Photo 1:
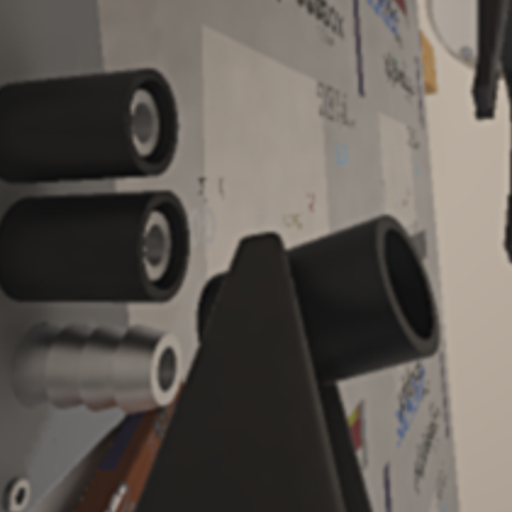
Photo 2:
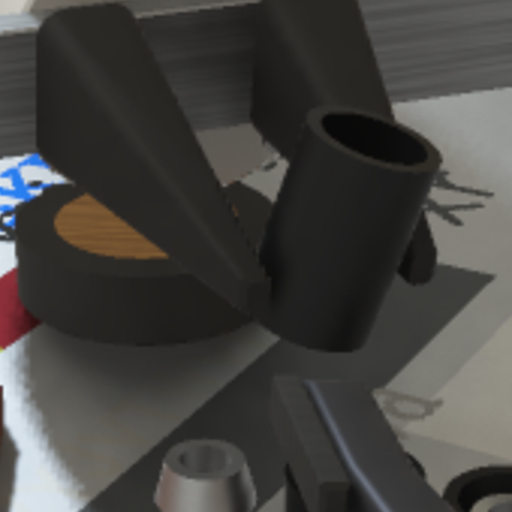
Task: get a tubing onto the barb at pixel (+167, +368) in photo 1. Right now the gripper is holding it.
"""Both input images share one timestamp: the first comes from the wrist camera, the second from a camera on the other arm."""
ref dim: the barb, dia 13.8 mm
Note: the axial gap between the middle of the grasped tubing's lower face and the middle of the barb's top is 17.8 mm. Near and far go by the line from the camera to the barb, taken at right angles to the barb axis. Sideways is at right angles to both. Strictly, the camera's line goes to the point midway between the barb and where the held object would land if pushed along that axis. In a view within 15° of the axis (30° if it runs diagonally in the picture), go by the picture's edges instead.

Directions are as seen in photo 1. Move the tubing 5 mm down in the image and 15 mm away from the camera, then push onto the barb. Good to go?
No. Swing the tubing's rear end 14.5° down in the image and 11.2° away from the camera, pivoting on its leading end. Then make that move, and push it straight on.
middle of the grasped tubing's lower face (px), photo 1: [233, 337]
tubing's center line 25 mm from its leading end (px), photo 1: [391, 287]
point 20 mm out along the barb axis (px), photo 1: [281, 373]
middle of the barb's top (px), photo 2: [205, 459]
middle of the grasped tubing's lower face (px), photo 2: [304, 316]
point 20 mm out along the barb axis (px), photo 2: [203, 328]
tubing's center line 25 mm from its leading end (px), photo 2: [367, 154]
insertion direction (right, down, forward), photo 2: [0.07, 0.92, 0.38]
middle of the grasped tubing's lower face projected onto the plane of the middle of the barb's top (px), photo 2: [303, 430]
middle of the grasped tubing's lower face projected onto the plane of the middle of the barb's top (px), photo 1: [124, 335]
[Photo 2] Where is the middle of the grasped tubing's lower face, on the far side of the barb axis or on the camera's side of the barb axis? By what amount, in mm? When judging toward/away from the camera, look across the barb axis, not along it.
far side, 8 mm
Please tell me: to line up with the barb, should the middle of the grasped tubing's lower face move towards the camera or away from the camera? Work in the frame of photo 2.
towards
